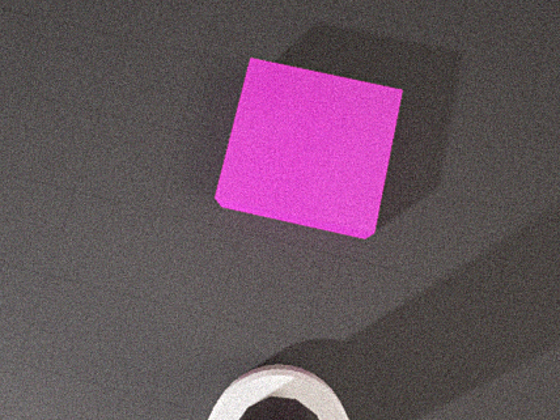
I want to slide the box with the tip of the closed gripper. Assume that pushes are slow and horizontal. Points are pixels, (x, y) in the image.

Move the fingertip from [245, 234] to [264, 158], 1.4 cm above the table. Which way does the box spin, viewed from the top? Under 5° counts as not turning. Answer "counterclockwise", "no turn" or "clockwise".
clockwise
